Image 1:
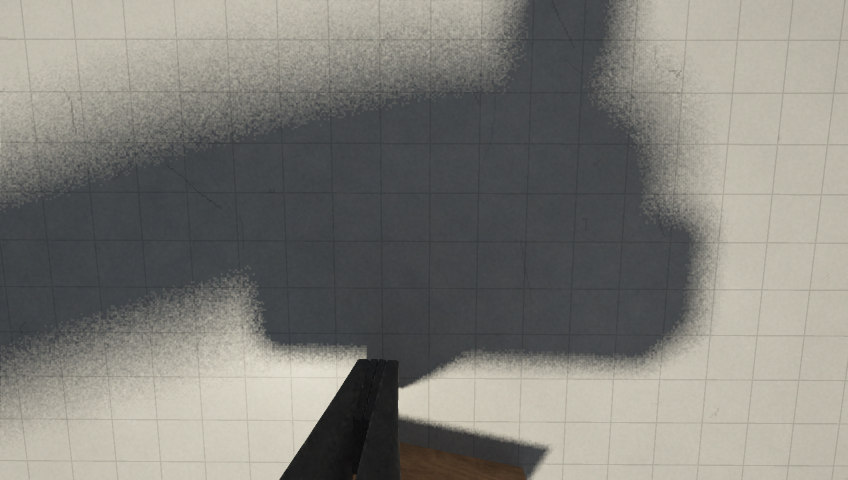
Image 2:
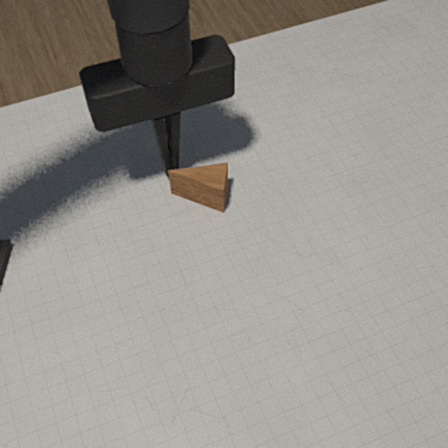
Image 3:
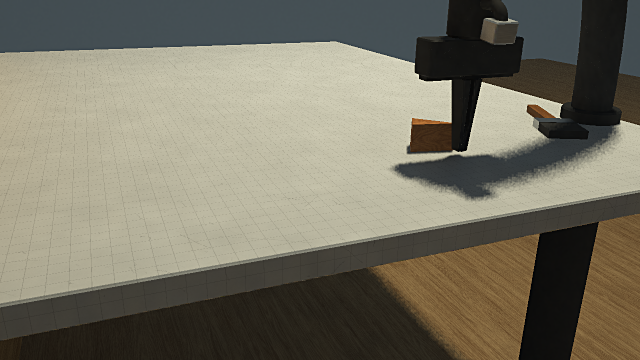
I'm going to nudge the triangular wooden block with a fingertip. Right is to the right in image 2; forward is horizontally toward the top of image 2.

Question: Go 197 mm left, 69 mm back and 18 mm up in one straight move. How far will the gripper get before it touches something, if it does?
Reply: All the way
